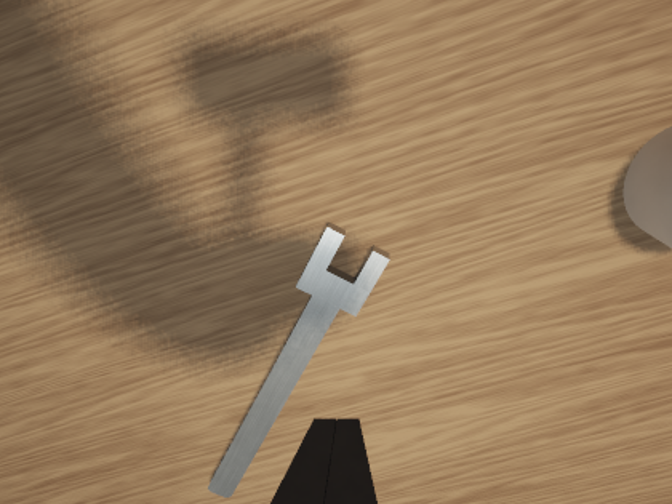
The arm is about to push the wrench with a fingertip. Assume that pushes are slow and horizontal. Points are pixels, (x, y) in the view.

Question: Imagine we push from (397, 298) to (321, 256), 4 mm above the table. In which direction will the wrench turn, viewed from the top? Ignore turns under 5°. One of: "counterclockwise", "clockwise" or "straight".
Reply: counterclockwise
